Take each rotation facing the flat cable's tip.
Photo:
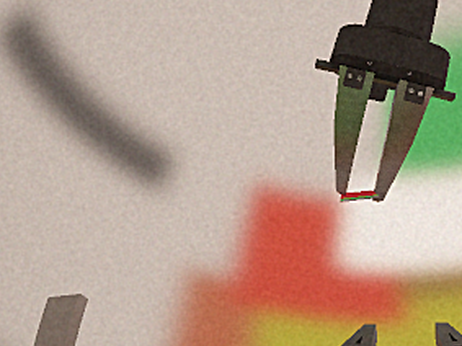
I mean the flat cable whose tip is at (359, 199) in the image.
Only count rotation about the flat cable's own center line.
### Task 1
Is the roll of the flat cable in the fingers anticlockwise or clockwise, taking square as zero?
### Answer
anticlockwise
